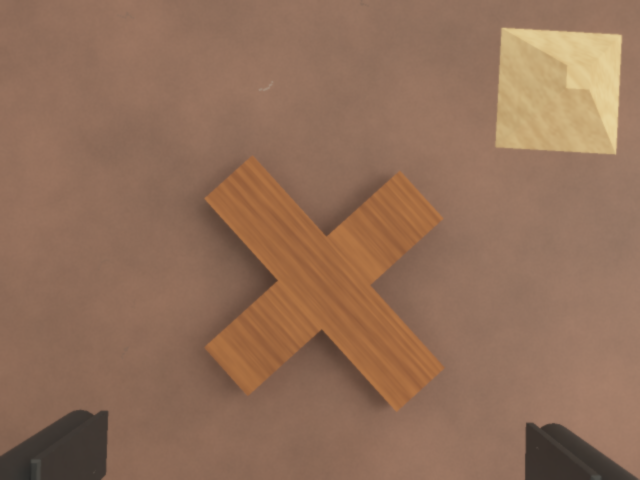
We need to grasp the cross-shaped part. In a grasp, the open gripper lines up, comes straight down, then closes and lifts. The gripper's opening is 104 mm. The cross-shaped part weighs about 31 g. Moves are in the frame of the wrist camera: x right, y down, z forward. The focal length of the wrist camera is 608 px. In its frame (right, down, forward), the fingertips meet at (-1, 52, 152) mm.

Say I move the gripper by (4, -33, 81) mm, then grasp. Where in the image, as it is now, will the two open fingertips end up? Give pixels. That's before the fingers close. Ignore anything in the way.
(193, 284) and (464, 292)

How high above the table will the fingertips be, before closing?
6 mm

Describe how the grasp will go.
It's held firmly, and lifts cleanly.
